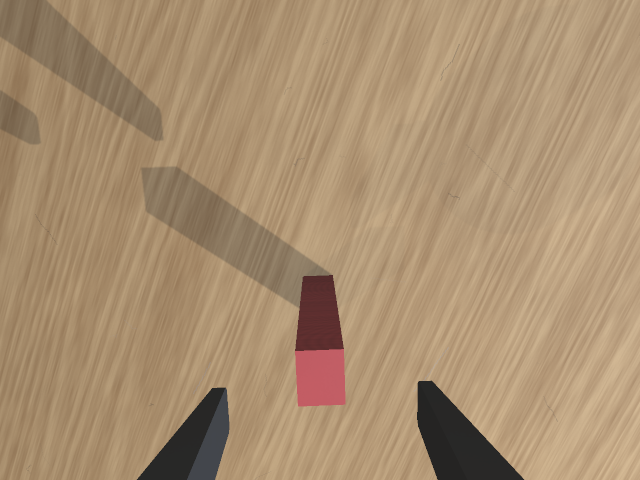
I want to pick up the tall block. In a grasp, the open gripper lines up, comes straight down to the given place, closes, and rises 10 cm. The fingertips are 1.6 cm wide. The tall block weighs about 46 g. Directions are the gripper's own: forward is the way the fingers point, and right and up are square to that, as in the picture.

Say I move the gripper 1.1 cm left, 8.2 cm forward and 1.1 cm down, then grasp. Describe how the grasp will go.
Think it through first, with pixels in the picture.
Open fingertips: [238, 338] and [357, 334]
Their height above the table: 6.5 cm
Way in: clear.
The fingers overlap it by 4.7 cm from their tips.
Width at the pads: 2.4 cm
Once gripped, the pads press on it head-on.
Weight: about 46 g
Center of mass: [319, 325], 0.2 cm horizontally from the middle of where it's gripped
The pads can hold that.
Answer: It's held firmly, and lifts cleanly.

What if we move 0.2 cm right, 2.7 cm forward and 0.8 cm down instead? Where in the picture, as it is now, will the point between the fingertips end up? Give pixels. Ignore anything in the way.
[326, 383]

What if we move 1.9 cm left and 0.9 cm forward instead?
[266, 391]

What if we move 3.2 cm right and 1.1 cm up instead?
[424, 370]

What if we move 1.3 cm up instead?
[321, 367]

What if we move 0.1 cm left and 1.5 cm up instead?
[319, 361]

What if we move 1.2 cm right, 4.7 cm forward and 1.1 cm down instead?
[350, 365]
